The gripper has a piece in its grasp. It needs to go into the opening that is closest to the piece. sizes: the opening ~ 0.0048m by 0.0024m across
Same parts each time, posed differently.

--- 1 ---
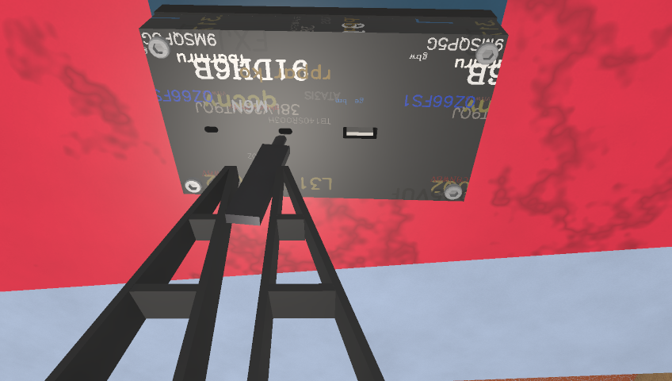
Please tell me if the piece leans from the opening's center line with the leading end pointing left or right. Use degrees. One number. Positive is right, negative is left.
6
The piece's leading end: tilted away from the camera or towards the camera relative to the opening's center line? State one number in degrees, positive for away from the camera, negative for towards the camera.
4
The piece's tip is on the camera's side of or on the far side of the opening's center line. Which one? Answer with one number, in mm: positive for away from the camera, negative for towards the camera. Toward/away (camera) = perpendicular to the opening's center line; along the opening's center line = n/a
-1.2
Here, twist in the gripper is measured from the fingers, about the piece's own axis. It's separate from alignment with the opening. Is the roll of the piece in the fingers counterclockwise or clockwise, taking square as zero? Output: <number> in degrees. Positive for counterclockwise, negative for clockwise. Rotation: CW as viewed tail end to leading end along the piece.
0
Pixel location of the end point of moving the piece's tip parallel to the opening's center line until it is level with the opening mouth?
(283, 127)
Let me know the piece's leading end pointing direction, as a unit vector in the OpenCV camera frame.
[0.12, -0.56, 0.82]

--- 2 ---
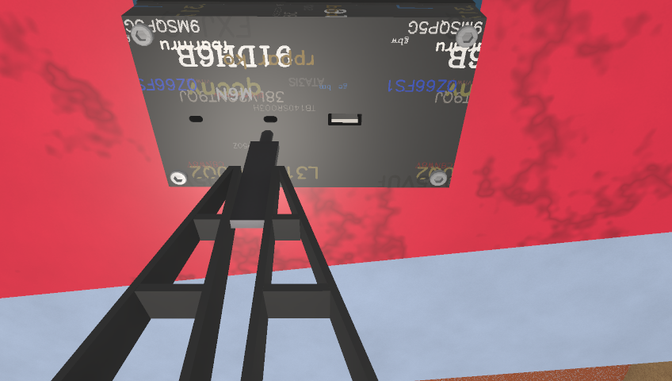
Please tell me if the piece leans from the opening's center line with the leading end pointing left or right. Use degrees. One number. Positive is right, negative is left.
0
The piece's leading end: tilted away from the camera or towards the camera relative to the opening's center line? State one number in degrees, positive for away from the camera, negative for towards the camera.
0
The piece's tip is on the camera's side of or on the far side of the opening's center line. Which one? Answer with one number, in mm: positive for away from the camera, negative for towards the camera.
0.1
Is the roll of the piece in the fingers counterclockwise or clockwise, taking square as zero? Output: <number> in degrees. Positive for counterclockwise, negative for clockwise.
0
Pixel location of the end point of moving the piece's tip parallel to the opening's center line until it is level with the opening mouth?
(270, 119)
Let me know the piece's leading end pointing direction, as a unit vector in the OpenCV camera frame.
[-0.01, -0.62, 0.79]

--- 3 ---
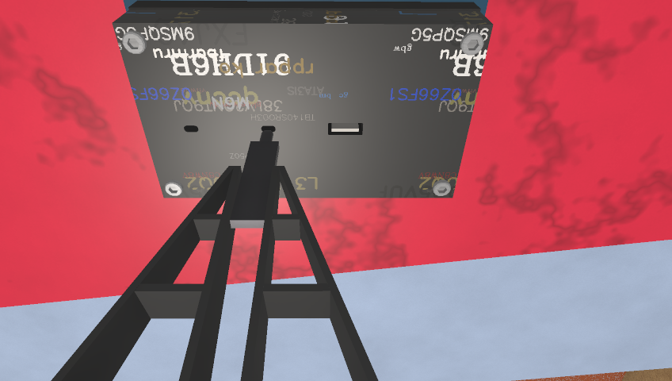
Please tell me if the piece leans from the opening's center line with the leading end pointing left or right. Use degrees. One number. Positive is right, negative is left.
0
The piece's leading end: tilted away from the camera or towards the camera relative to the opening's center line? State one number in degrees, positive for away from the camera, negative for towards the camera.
0
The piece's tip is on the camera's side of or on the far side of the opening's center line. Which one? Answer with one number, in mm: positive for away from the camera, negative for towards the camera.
0.0
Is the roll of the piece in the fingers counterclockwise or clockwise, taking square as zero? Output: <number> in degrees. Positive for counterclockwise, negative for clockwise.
0
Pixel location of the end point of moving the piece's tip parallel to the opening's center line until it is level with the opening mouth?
(268, 128)
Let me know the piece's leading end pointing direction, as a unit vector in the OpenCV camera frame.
[-0.01, -0.62, 0.79]

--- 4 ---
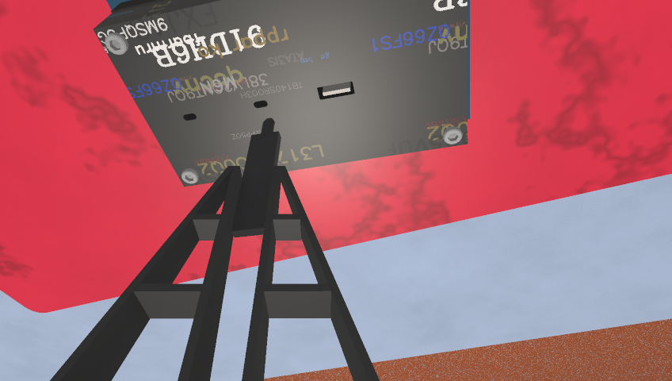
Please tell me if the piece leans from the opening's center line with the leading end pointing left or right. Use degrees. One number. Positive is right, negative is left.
-3
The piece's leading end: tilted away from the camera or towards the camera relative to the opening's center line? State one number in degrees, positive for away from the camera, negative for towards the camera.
-5
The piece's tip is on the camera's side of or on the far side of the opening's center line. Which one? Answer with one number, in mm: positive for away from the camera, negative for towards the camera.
0.0
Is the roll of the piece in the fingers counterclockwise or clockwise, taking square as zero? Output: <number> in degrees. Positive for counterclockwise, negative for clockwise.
12
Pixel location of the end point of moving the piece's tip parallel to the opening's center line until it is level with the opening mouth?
(272, 108)
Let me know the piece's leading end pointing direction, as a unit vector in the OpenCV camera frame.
[0.02, -0.74, 0.67]

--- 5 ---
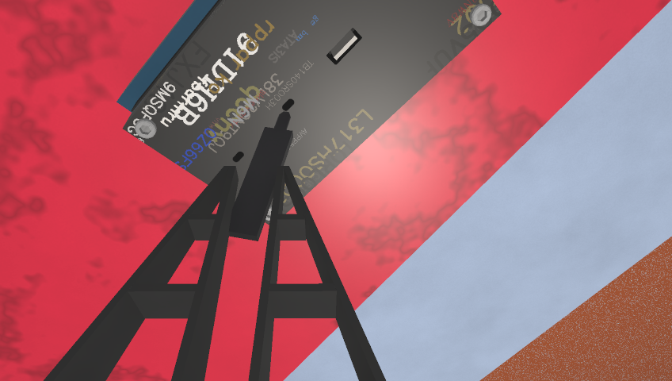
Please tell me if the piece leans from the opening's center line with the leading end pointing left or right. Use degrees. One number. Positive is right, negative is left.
21
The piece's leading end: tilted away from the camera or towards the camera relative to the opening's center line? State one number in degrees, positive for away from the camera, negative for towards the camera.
-20
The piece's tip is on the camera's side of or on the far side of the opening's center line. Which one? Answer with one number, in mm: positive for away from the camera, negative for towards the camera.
0.1
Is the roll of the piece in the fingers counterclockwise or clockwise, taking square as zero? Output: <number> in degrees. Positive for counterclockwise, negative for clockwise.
1
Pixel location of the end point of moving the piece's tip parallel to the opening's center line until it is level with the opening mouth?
(285, 105)
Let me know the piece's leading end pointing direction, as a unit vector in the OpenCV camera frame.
[0.20, -0.80, 0.57]

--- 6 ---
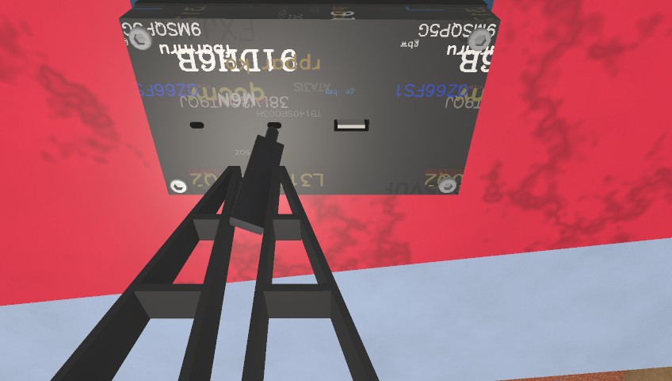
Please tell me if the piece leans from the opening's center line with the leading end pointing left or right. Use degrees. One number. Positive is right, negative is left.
3
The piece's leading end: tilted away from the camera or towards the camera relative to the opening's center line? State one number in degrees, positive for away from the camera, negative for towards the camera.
-3
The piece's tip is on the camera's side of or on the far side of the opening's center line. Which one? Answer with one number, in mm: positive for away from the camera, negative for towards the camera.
0.0
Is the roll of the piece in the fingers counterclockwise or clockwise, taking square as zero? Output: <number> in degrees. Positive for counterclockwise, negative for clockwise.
-24
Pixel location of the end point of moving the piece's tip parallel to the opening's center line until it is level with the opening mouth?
(274, 125)
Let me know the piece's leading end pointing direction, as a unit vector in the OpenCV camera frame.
[0.05, -0.65, 0.76]

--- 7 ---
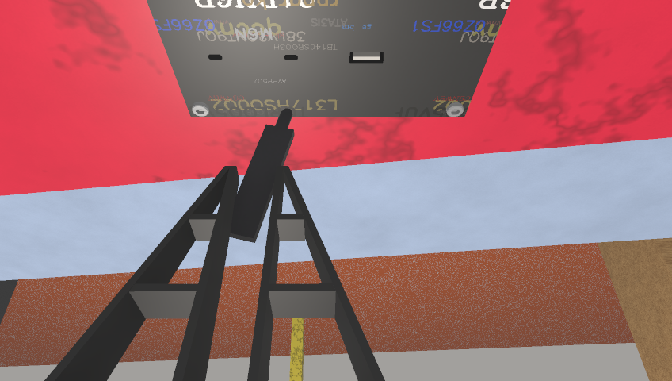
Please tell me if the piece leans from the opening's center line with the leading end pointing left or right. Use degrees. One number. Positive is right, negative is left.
14
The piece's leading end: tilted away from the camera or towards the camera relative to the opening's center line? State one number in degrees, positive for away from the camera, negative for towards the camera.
-2
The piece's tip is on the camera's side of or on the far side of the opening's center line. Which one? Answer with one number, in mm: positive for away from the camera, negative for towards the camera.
1.9
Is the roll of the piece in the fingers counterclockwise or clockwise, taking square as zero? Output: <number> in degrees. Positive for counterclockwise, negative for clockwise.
0
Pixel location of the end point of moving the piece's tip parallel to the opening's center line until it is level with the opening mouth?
(291, 61)
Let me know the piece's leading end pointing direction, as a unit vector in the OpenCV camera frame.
[0.23, -0.82, 0.52]

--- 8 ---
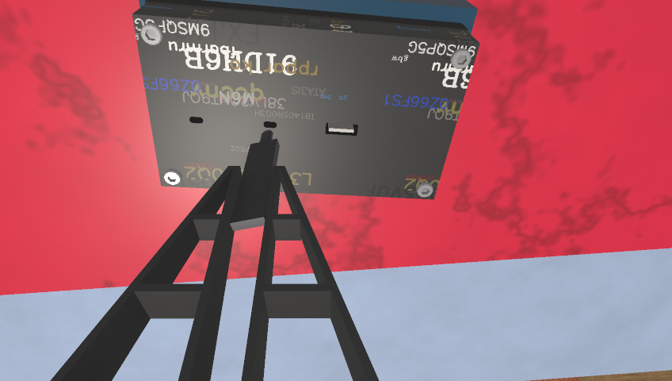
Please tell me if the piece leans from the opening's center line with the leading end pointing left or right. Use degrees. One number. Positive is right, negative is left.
2
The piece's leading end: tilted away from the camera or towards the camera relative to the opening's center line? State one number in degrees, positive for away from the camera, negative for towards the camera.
-2
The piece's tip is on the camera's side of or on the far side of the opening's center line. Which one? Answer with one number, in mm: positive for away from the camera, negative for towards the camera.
-3.4
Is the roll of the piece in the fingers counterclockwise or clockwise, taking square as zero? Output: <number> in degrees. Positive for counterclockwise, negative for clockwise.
13
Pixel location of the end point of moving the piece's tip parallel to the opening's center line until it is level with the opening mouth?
(270, 116)
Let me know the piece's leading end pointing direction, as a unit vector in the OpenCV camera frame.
[-0.01, -0.62, 0.79]
